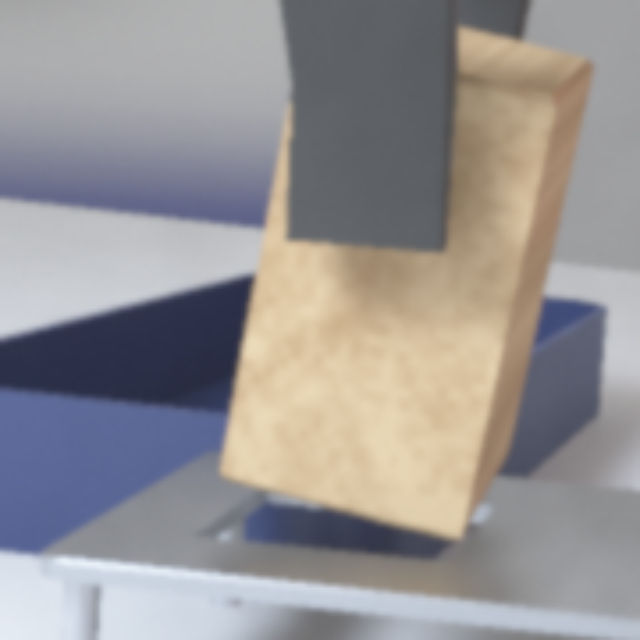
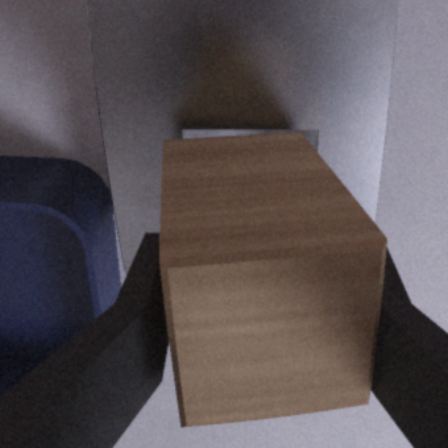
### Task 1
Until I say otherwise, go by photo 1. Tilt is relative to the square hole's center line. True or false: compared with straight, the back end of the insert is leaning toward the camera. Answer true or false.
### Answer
true

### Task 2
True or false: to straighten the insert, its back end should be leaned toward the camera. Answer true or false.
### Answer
false

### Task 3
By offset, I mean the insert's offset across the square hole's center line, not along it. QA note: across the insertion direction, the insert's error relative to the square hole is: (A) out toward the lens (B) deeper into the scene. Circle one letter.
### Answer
B

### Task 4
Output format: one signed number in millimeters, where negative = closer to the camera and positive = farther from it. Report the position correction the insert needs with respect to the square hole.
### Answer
-4

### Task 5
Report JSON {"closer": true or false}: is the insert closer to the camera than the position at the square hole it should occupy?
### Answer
{"closer": false}

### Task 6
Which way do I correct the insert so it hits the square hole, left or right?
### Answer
left

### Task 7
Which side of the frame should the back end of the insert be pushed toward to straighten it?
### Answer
Left

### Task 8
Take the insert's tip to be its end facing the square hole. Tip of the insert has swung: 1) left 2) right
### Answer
1
